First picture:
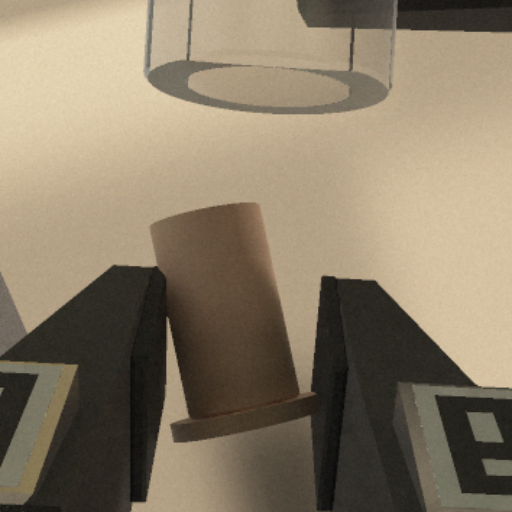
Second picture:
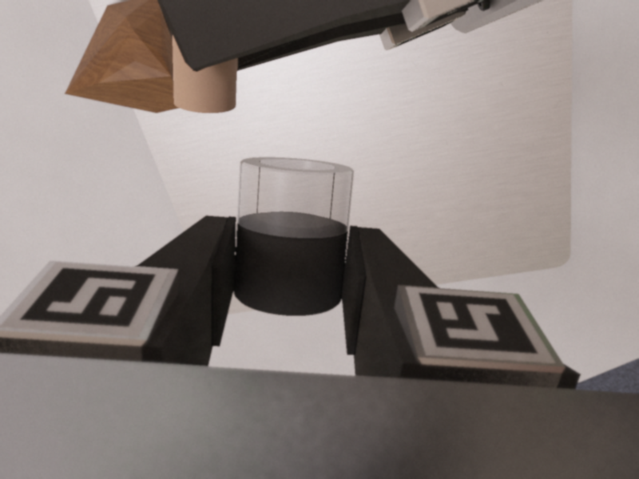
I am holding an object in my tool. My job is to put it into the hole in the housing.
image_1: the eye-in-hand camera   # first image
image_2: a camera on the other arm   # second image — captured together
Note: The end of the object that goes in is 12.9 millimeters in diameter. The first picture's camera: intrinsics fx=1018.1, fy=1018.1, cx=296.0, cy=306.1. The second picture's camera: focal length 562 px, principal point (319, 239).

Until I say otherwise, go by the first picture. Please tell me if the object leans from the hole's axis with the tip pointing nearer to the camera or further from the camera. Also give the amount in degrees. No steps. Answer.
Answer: Further, 2°
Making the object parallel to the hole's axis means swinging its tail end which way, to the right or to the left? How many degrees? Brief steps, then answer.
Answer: Tip at (204, 216)
20 mm back along its center line: (241, 388)
If it were straight, that would be at (194, 391)
The difference has a component of 46.4 px to the right
At about 8.84 px/mm, that's 46.4 / 8.84 = 5.2 mm
Its tail end leans asin(5.2 / 20) = 15° that way, so its tip points to the left
So: Left, 15°
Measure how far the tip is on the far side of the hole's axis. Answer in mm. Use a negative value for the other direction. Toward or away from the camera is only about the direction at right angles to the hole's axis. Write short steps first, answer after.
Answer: The first picture: tip at (204, 216), hole at (268, 88)
The second picture: tip at (205, 103), hole at (297, 164)
Let g be the gap along the axis, d the offset away from the first picture's camera, and s the offset to the right in the first picture
s ≈ -5.8 mm
In the first picture it looks 14.7 mm out along the axis: 0.97 g + 0.23 d + 0.01 s = 14.7
In the second picture it looks -20.3 mm across the axis (right is positive): -1.0 d - 0.06 s = -20.3
Solving: g = 10.3 mm, d = 20.6 mm
So: 20.6
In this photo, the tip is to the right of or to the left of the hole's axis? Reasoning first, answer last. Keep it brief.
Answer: Tip at (204, 216), hole at (268, 88)
Gap along the axis ≈ 10.3 mm
Pushed straight in, it lands at (210, 126)
Its miss has a component of 55.6 px to the left
Scale that way ≈ 9.61 px/mm
Offset = 55.6 / 9.61 = 5.8 mm
So: Left
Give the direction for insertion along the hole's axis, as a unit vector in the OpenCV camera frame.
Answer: [0.06, -1.00, 0.02]
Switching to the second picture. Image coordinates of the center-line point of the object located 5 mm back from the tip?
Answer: (205, 80)
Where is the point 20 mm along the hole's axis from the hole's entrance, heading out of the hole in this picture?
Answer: (305, 62)
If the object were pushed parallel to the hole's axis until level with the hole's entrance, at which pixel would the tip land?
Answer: (203, 152)
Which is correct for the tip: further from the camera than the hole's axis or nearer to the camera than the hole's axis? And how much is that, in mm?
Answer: Further, 8.6 mm
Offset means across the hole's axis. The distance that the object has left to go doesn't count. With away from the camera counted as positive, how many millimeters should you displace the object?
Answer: -8.6 mm
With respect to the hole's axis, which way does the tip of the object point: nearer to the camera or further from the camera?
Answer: Further
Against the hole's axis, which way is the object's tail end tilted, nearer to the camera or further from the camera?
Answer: Nearer
